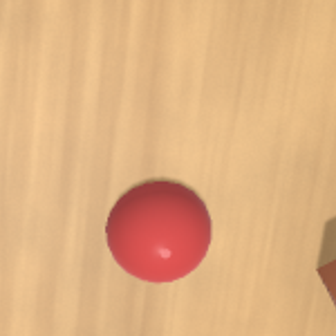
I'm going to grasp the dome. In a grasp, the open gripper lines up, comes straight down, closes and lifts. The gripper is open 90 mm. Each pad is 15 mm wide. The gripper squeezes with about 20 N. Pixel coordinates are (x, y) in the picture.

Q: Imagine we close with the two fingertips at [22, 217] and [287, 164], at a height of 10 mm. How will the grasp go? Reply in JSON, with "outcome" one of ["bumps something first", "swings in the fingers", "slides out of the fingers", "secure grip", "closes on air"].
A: {"outcome": "slides out of the fingers"}
